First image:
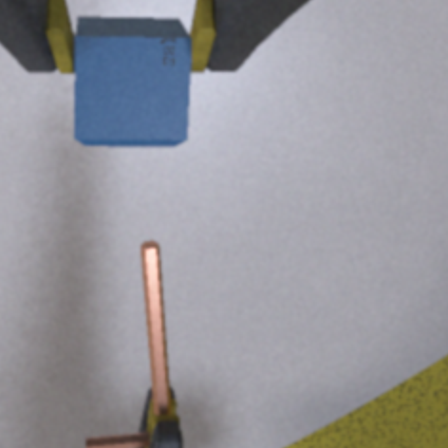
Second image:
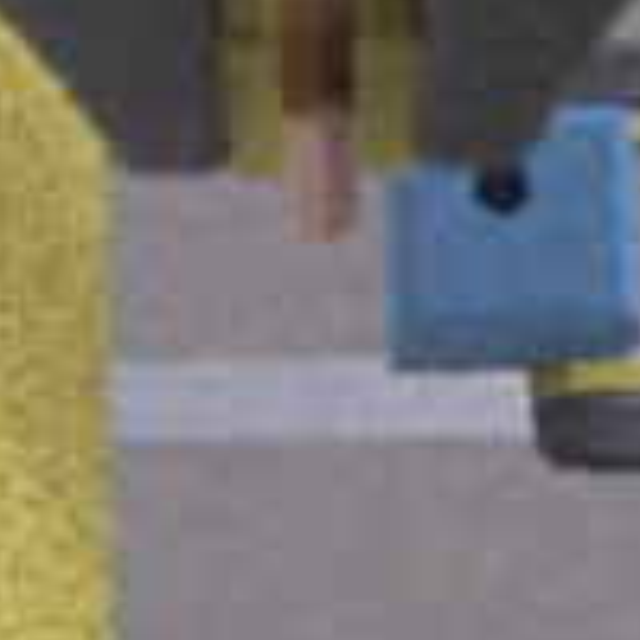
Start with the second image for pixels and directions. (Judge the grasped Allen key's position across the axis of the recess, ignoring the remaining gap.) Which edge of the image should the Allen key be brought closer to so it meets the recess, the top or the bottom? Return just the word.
top
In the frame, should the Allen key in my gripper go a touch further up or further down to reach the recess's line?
up
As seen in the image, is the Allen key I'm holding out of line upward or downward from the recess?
downward
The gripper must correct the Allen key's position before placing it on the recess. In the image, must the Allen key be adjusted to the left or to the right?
To the right
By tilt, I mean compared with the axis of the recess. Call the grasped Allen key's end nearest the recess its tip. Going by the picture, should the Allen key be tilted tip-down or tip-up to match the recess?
tip-down
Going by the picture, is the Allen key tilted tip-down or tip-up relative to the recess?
tip-up
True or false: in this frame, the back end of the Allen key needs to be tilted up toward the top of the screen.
True
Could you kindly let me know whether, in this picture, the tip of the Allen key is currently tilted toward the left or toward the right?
The tip is tilted toward the right.
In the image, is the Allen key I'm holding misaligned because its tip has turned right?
Yes
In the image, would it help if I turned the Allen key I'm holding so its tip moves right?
No
